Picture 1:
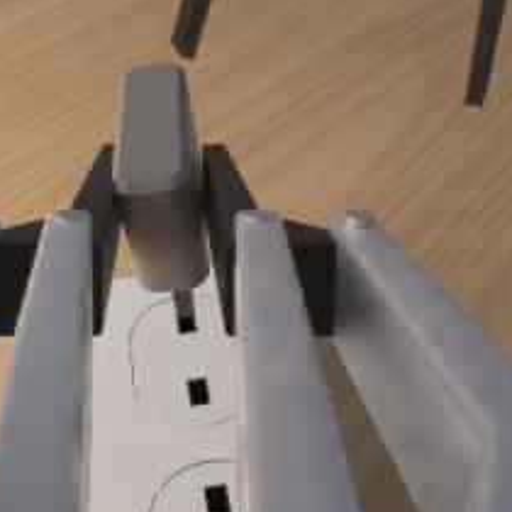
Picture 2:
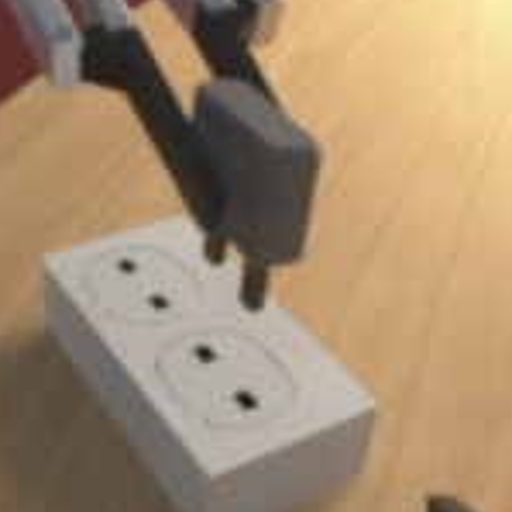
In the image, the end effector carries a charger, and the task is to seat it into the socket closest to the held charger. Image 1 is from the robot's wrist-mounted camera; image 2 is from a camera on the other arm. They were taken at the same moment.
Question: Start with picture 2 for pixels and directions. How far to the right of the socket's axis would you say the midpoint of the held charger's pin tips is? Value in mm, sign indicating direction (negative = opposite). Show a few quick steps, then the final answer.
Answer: Tip at [231, 282], socket at [224, 376]
Gap along the axis ≈ 32.4 mm
Pushed straight in, it lands at [225, 376]
Its miss has a component of 0.3 px right
Scale that way ≈ 3.56 px/mm
Offset = 0.3 / 3.56 = 0.1 mm
Answer: 0.1
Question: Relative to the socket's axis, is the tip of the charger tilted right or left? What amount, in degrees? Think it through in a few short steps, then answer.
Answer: Tip at [231, 282]
30 mm back along its center line: [246, 178]
If it were straight, that would be at [237, 181]
The difference has a component of 9.1 px right
At about 4.19 px/mm, that's 9.1 / 4.19 = 2.2 mm
Its rear end leans asin(2.2 / 30) = 4° that way, so its tip points left
Answer: 4 degrees left
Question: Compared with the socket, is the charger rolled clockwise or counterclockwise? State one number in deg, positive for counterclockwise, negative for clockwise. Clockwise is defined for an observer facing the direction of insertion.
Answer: -7
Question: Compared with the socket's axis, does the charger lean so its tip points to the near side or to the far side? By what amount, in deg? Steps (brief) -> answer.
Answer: If it were straight, the charger would be seen about 54° from end-on
It's seen about 58° from end-on
Its rear end leans 58 - 54 = 4° to the far side, so its tip points to the near side
Answer: 4 degrees to the near side
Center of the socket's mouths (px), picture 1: [192, 355]
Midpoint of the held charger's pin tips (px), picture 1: [185, 270]
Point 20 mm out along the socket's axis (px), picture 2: [228, 320]
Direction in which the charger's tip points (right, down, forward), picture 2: [-0.09, 0.75, 0.66]
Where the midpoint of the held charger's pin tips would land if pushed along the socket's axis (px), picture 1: [192, 354]
